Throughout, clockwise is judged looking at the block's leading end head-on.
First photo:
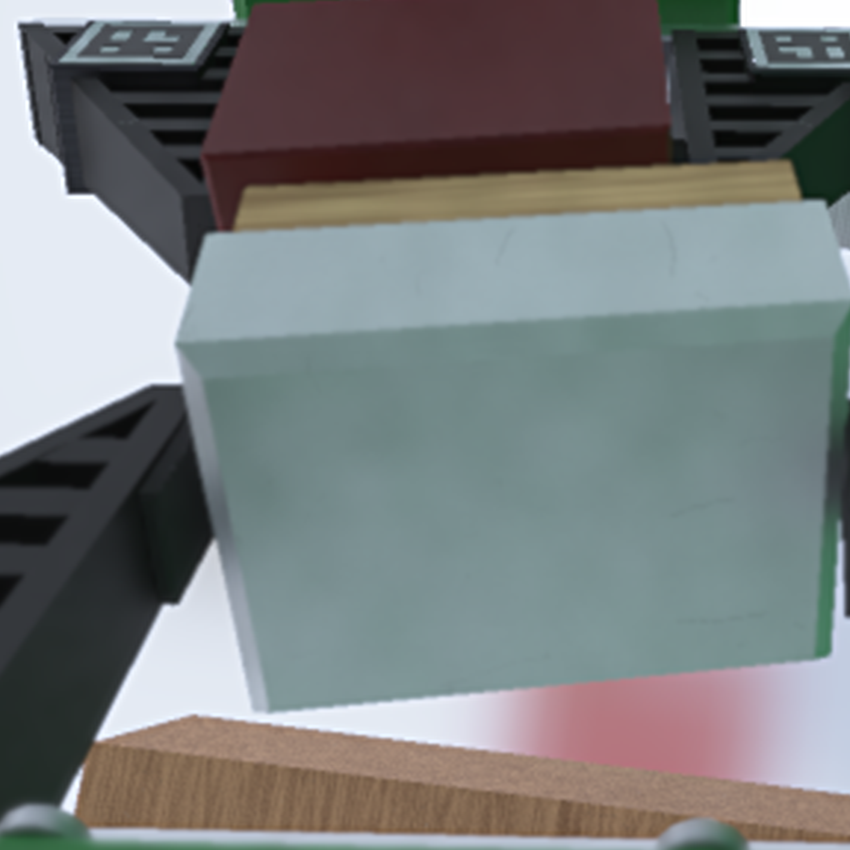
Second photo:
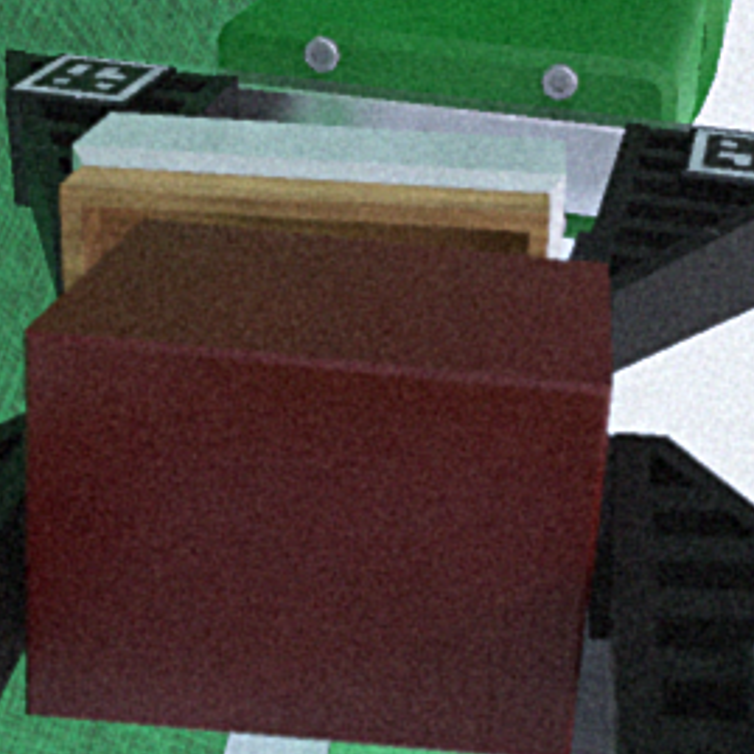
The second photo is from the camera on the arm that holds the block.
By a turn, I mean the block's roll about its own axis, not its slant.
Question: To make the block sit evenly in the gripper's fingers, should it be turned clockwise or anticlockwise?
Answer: clockwise
